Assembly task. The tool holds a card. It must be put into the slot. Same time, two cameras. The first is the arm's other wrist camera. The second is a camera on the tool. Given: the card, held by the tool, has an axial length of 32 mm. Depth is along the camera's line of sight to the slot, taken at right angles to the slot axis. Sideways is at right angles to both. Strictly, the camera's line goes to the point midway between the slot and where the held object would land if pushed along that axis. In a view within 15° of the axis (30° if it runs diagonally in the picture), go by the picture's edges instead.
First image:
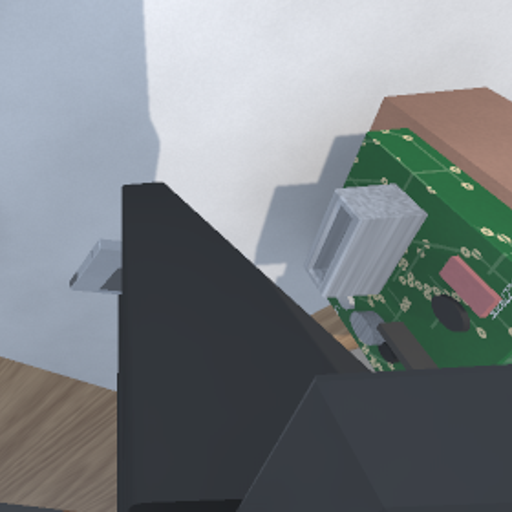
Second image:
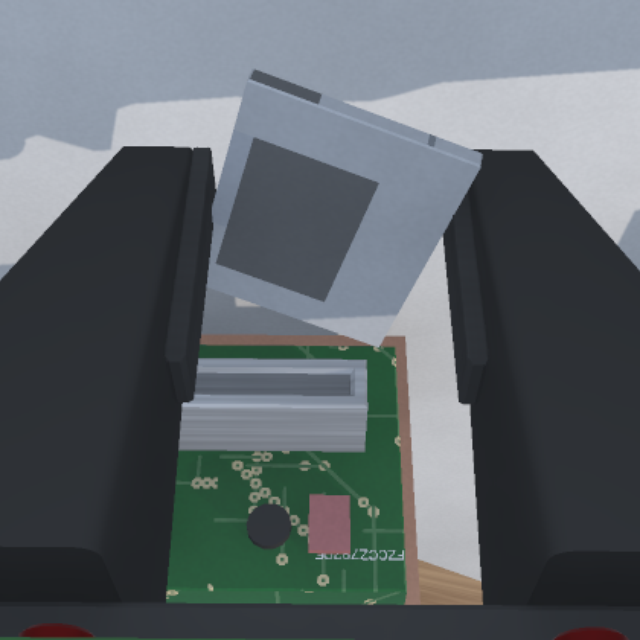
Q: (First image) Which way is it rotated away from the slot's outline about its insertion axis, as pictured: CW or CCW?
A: CW
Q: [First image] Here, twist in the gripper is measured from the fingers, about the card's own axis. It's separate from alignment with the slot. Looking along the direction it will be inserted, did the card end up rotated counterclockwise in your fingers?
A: No
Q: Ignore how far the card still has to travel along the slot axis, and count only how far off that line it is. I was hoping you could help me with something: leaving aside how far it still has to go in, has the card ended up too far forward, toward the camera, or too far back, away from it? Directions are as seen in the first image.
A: forward
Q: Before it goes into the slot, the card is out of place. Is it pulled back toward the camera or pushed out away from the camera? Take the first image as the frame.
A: Pulled back
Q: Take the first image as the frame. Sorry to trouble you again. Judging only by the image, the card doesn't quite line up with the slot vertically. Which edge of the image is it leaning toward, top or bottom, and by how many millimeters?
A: Bottom, 6 mm
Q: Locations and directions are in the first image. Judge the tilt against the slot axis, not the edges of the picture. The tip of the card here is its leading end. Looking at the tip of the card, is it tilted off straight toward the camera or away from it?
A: Away
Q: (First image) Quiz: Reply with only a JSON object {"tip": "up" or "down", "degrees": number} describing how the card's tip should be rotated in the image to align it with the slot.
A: {"tip": "up", "degrees": 8.5}
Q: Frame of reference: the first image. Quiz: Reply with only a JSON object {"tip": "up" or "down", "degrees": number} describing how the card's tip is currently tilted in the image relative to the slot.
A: {"tip": "down", "degrees": 8.5}
